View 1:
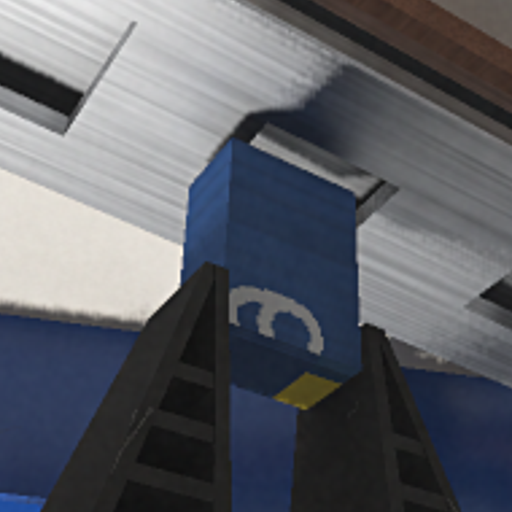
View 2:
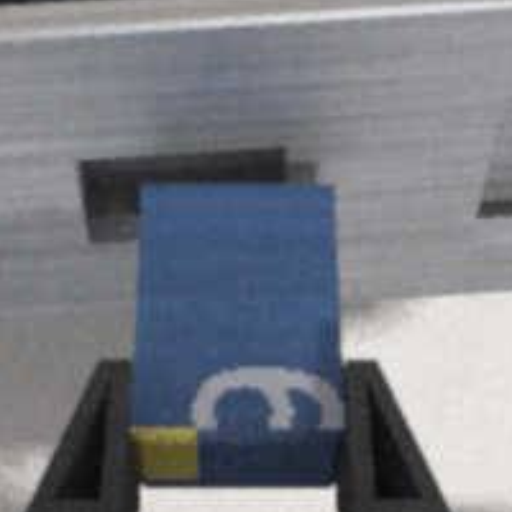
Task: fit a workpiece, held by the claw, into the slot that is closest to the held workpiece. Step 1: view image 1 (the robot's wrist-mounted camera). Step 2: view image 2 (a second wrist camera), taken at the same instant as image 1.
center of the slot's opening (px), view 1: (308, 184)
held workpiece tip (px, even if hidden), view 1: (272, 184)
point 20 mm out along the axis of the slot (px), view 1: (299, 321)
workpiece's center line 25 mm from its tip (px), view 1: (267, 371)
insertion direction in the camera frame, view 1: [0.05, -0.75, 0.66]
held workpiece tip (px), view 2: (238, 214)
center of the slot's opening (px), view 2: (184, 198)
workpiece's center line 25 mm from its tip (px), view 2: (238, 463)
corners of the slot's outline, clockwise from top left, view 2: (72, 160), (287, 146), (285, 232), (90, 245)
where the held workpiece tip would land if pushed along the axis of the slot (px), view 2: (236, 193)
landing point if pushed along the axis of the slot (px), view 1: (274, 169)
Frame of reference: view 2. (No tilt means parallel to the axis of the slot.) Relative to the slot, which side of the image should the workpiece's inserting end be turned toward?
Left
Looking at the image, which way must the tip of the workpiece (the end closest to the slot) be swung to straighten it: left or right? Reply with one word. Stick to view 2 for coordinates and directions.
left
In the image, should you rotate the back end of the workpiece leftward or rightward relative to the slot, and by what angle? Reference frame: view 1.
Leftward, 3°
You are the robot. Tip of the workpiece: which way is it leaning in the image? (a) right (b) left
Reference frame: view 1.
b
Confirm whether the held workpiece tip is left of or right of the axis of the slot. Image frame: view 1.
left
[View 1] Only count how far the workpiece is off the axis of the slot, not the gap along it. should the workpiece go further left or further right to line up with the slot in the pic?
further right
